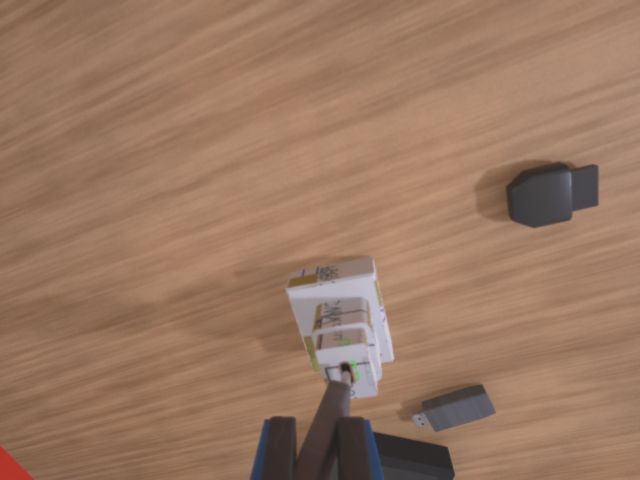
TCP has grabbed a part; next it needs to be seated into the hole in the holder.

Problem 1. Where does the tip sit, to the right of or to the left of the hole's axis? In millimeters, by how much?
0.0 mm
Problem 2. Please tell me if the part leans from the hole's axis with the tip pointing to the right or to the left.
right
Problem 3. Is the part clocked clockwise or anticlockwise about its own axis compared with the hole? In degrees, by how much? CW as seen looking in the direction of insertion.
clockwise, 14.9 deg
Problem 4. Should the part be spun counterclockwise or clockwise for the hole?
Counterclockwise
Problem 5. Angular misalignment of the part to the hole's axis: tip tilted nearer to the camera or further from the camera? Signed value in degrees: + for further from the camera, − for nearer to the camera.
-3.9
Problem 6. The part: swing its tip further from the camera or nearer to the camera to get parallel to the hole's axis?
further
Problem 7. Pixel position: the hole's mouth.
(347, 373)
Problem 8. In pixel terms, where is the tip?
(346, 380)
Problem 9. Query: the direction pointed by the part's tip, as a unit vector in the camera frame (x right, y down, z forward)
[0.35, -0.44, 0.83]
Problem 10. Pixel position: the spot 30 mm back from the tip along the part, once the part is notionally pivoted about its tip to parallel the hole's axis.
(345, 473)
